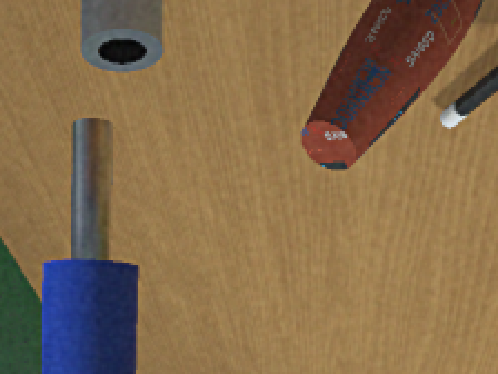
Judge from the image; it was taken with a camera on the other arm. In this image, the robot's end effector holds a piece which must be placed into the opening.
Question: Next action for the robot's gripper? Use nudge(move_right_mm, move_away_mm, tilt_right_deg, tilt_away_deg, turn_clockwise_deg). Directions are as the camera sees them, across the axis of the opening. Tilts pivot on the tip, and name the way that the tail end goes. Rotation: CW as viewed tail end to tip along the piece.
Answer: nudge(3.2, 0.7, 1, -7, 0)
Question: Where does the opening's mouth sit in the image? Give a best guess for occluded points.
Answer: [122, 51]
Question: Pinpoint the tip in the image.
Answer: [93, 124]
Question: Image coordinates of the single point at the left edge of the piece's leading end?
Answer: [72, 123]
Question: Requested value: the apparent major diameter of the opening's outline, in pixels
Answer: 47 px
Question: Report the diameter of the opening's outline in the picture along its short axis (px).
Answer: 25 px
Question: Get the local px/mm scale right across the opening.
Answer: 9.2
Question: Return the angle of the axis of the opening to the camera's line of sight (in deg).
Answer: 62°
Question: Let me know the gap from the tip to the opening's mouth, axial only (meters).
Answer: 0.008 m
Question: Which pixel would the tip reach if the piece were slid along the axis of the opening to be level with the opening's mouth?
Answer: [92, 47]
